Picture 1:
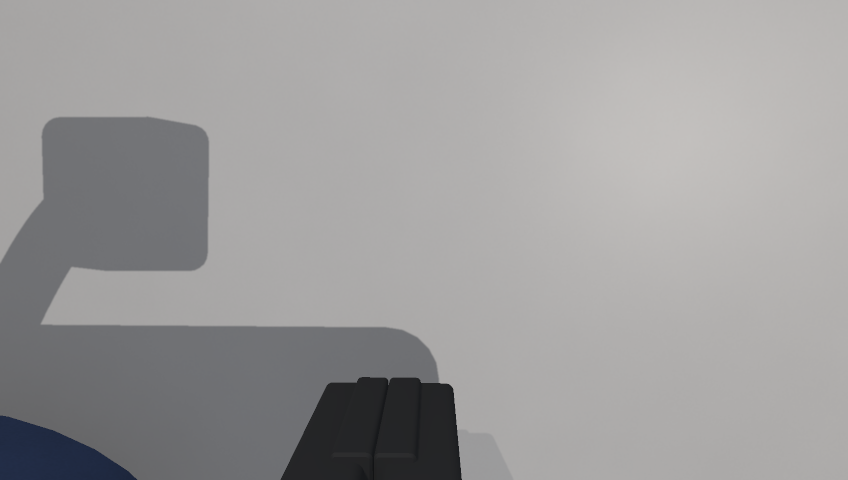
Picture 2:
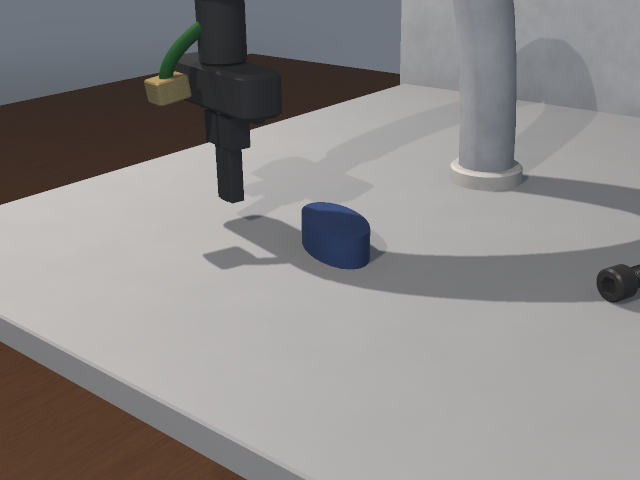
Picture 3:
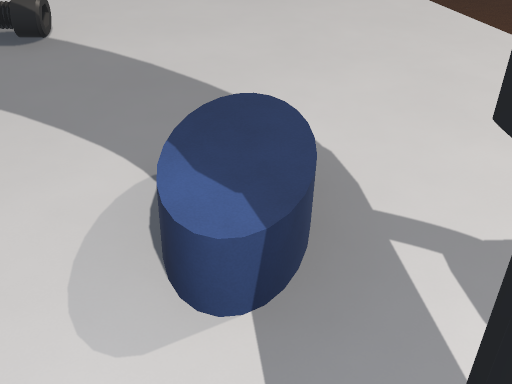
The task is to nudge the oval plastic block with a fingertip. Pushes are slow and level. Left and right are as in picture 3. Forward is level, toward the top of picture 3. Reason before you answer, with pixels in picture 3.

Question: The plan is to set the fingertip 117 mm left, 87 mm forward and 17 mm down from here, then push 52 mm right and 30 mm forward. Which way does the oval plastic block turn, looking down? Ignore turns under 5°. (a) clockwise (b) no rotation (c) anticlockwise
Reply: Center of mass: [239, 186]
Path: [85, 235] to [235, 191]
Looking along the push, its line passes 1 mm left of the center of mass.
That leaves almost no lever to turn it.
Answer: b
